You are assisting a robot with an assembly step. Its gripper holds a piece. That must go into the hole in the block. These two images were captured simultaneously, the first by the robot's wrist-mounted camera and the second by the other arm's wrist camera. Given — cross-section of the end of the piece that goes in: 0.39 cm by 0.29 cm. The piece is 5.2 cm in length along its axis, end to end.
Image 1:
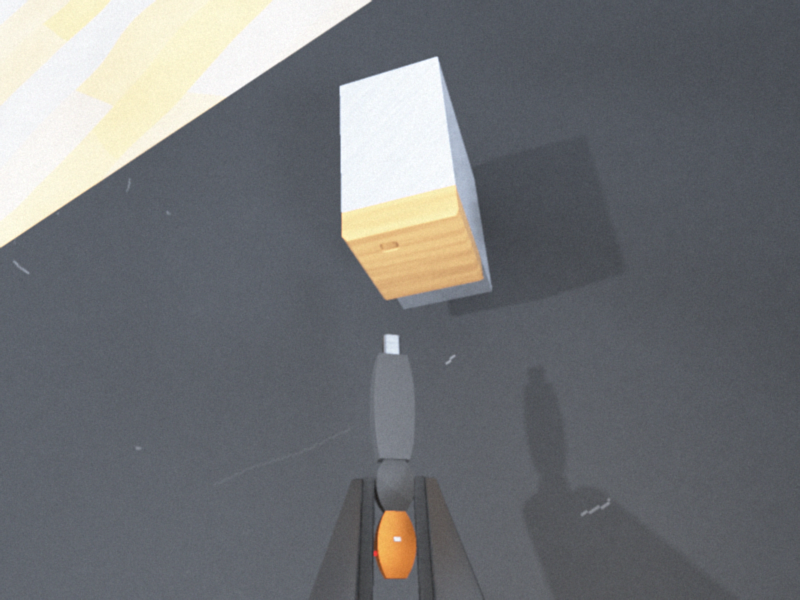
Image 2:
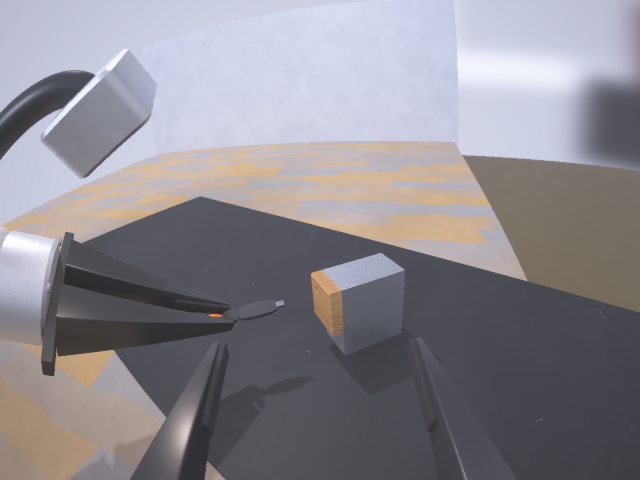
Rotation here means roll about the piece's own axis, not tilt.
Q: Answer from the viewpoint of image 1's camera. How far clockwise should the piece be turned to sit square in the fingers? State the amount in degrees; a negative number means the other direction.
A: -14

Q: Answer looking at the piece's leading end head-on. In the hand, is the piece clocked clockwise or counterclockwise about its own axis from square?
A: counterclockwise
